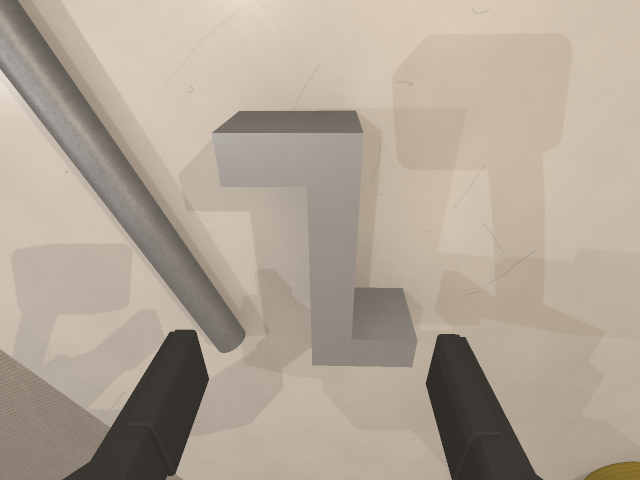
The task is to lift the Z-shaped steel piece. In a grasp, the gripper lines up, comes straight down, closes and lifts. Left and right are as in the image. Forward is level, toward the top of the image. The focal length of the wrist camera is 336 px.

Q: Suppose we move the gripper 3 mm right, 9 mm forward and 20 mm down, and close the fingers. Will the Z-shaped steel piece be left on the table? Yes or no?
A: Yes

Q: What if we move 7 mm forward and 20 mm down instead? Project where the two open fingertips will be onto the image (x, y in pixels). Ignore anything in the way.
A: [217, 298] and [419, 301]

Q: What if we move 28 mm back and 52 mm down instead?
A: [246, 310] and [394, 312]

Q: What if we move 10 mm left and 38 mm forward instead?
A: [143, 260] and [418, 264]

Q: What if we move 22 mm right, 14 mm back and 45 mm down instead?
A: [287, 300] and [449, 302]

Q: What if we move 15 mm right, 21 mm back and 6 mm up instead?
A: [250, 412] and [468, 418]

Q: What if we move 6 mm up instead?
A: [198, 369] and [435, 374]
